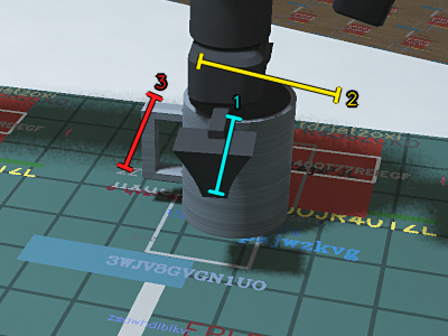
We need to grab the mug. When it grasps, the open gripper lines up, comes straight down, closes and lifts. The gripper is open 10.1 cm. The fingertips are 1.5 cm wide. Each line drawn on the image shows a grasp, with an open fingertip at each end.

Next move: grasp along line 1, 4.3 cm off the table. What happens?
It's held firmly, and lifts cleanly.
